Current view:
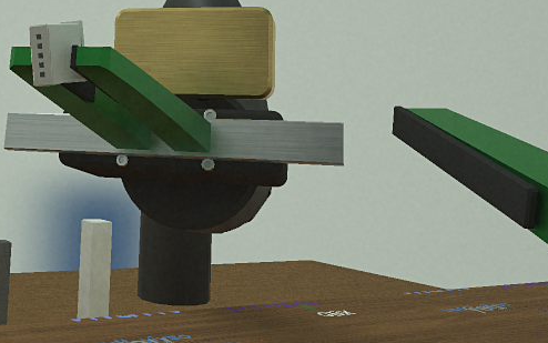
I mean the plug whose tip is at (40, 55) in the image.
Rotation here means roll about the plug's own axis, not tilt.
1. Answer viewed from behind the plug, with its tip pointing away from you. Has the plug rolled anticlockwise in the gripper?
No

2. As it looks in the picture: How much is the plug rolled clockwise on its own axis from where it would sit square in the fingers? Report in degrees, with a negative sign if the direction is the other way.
-5.2

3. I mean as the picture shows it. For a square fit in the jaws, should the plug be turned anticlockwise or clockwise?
Clockwise
